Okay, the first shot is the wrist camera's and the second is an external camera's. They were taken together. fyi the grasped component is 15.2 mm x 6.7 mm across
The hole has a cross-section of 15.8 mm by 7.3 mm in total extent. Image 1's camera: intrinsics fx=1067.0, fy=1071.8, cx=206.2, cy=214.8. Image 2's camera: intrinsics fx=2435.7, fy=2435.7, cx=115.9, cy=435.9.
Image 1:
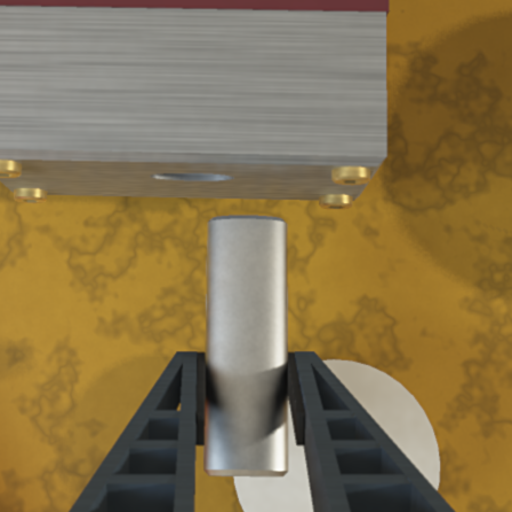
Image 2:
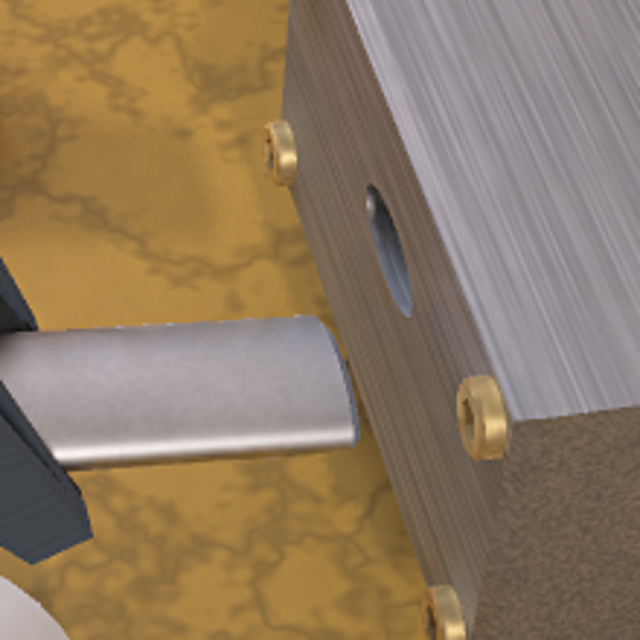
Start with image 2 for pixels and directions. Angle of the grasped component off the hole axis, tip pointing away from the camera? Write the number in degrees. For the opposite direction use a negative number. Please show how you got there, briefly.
Tip at [340, 381]
20 mm back along its center line: [120, 396]
If it were straight, that would be at [118, 412]
The difference has a component of 2.9 px nearer to the camera
At about 1.56 px/mm, that's 2.9 / 1.56 = 1.9 mm
Its tail end leans asin(1.9 / 20) = 5° that way, so its tip points further from the camera
Final answer: 5
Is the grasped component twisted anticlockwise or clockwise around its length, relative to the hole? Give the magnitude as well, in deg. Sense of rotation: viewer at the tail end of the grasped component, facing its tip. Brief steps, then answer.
Across its tip, its midline runs from [321, 329] to [359, 436]
Matched to the hole, that would run from [321, 330] to [359, 435]
So it's rolled about 1° clockwise
Final answer: Clockwise, 1°
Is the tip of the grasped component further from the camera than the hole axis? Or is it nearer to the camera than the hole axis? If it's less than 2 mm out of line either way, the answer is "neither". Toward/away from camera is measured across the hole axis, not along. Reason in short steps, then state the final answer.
Image 2: tip at [340, 381], hole at [388, 249]
Image 1: tip at [247, 218], hole at [192, 177]
Let g be the gap along the axis, d the offset away from image 2's camera, and s the offset downward in image 2
s ≈ 11.2 mm
In image 2 it looks 5.7 mm out along the axis: 0.97 g + 0.25 d - 0.01 s = 5.7
In image 1 it looks 10.7 mm across the axis (right is positive): -0.65 d + 0.76 s = 10.7
Solving: g = 6.9 mm, d = -3.4 mm
Final answer: Nearer
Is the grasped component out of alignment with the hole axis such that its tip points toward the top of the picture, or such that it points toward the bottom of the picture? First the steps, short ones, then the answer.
Tip at [340, 381]
20 mm back along its center line: [120, 396]
If it were straight, that would be at [118, 412]
The difference has a component of 16.3 px toward the top of the picture
At about 11.47 px/mm, that's 16.3 / 11.47 = 1.4 mm
Its tail end leans asin(1.4 / 20) = 4° that way, so its tip points toward the bottom of the picture
Final answer: Down
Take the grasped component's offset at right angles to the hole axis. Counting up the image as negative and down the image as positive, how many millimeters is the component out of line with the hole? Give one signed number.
+11.2 mm
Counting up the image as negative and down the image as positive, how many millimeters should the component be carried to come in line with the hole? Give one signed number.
-11.2 mm
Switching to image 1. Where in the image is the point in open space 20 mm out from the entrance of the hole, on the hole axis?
[189, 284]
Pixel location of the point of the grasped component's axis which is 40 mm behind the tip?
[246, 433]
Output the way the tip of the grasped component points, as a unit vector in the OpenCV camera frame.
[0.01, -0.96, 0.27]
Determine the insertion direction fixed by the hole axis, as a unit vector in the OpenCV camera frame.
[0.02, -0.99, 0.16]
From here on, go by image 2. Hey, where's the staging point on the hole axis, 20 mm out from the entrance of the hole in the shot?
[171, 277]
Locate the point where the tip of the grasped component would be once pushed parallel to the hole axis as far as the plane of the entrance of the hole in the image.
[414, 371]
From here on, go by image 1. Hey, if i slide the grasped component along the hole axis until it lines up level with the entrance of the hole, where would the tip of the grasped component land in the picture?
[247, 183]
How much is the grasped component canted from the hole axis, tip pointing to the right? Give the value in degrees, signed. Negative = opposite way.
-1
